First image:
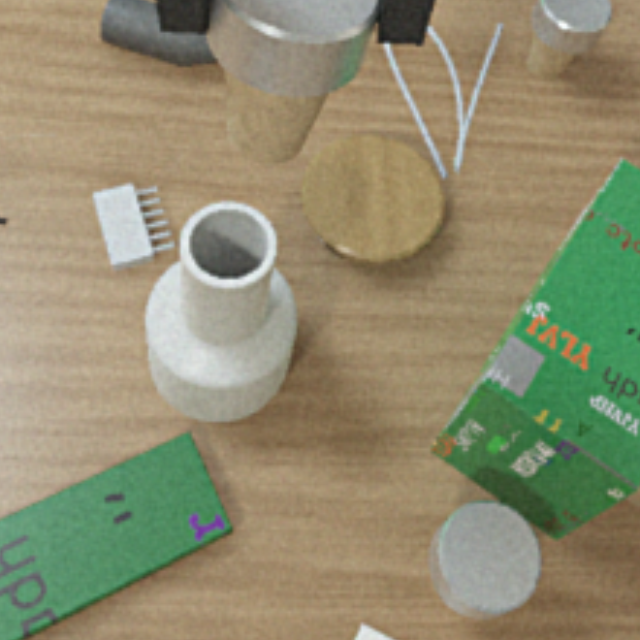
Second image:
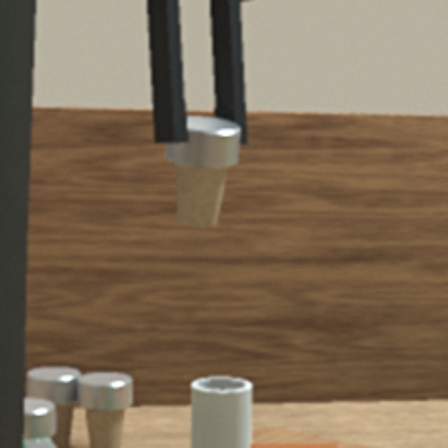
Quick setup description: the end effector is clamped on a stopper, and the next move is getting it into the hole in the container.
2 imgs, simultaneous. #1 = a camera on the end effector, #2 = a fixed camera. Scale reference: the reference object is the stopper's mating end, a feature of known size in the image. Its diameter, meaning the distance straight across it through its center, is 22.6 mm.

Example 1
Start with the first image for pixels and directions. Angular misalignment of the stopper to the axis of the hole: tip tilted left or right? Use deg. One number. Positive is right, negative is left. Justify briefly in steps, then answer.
Tip at (266, 134)
30 mm back along its center line: (288, 34)
If it were straight, that would be at (277, 49)
The difference has a component of 9.4 px right
At about 5.15 px/mm, that's 9.4 / 5.15 = 1.8 mm
Its tail end leans asin(1.8 / 30) = 3° that way, so its tip points left
Answer: -3

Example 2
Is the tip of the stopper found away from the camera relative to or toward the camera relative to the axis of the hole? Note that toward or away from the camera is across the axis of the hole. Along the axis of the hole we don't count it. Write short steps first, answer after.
The first image: tip at (266, 134), hole at (229, 243)
The second image: tip at (197, 222), hole at (221, 384)
Let g be the gap along the axis, d the offset away from the first image's camera, and s the offset to the right in the first image
s ≈ 6.4 mm
In the first image it looks 24.4 mm out along the axis: 0.45 g + 0.89 d - 0.02 s = 24.4
In the second image it looks 71.9 mm out along the axis: 0.97 g - 0.15 d - 0.18 s = 71.9
Solving: g = 73.8 mm, d = -9.8 mm
Answer: toward

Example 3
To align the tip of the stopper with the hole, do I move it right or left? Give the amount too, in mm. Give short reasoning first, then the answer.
Tip at (266, 134), hole at (229, 243)
Gap along the axis ≈ 73.6 mm
Pushed straight in, it lands at (248, 276)
Its miss has a component of 22.4 px right
Scale that way ≈ 3.53 px/mm
Offset = 22.4 / 3.53 = 6.3 mm
Answer: left, 6.3 mm

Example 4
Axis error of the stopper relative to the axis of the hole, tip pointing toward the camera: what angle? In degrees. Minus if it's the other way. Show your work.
Tip at (266, 134)
30 mm back along its center line: (288, 34)
If it were straight, that would be at (277, 49)
The difference has a component of 16.5 px away from the camera
At about 4.0 px/mm, that's 16.5 / 4.0 = 4.1 mm
Its tail end leans asin(4.1 / 30) = 8° that way, so its tip points toward the camera
Answer: +8
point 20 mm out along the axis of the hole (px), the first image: (231, 210)
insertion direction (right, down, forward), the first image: [-0.16, 0.53, 0.83]
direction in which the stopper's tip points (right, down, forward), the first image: [-0.22, 0.63, 0.74]
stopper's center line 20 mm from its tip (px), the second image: (200, 178)
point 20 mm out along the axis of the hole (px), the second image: (222, 341)
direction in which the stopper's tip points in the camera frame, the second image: [-0.11, 0.92, 0.37]
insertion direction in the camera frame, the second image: [-0.03, 0.97, 0.24]
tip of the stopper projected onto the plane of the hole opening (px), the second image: (195, 383)

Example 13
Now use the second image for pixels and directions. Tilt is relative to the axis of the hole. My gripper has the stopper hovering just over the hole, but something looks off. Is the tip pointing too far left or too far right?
Too far left.

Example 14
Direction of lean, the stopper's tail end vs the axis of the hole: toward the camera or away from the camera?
toward

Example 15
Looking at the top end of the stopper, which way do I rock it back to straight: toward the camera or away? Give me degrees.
Away from the camera, 8°
